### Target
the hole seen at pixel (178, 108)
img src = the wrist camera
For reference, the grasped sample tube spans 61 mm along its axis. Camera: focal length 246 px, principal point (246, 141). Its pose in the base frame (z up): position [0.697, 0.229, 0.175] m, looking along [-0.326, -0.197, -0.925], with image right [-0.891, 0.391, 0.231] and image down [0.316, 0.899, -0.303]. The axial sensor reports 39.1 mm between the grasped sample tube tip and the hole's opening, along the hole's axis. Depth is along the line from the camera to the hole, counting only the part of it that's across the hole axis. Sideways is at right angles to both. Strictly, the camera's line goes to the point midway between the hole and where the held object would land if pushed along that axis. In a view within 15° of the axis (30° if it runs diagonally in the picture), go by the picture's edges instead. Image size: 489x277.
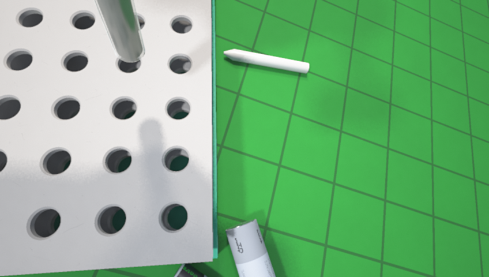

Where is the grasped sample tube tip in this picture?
(130, 51)
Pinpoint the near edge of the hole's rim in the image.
(182, 118)
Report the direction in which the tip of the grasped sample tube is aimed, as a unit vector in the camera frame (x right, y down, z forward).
[-0.21, 0.36, 0.91]
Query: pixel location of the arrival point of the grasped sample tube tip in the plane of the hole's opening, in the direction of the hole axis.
(153, 95)
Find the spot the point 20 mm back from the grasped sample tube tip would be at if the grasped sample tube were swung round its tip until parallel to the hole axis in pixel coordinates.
(111, 14)
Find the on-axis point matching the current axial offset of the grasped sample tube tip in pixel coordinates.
(164, 68)
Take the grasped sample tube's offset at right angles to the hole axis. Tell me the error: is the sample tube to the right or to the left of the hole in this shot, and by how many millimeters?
To the left, 10.2 millimeters
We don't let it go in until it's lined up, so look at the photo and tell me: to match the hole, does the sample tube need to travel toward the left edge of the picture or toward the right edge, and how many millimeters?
Toward the right edge, 10.2 mm
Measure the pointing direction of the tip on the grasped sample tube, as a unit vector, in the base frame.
[0.00, 0.07, -1.00]
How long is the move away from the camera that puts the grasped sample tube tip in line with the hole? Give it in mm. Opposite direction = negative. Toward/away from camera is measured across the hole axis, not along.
-13.0
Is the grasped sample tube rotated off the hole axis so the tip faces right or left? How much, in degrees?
Left, 7°
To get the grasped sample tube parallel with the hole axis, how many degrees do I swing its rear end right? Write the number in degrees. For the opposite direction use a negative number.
-7
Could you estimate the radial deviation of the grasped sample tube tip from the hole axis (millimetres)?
16.5 mm
